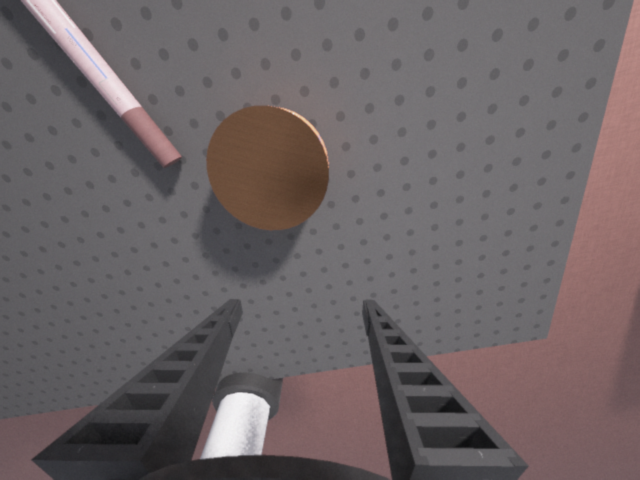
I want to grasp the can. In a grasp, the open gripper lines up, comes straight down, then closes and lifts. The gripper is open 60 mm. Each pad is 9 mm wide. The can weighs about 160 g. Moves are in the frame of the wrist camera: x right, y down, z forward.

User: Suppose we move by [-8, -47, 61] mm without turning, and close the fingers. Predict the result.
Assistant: The fingers miss it, and close on air.

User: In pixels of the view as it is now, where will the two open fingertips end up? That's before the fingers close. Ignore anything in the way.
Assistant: [257, 221] and [337, 221]

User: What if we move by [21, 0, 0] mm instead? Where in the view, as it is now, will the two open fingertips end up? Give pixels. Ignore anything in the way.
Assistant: [284, 306] and [404, 306]

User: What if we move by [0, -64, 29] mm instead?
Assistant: [257, 189] and [354, 189]

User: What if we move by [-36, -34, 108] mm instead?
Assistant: [240, 238] and [304, 238]

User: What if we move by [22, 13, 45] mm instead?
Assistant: [295, 307] and [382, 308]
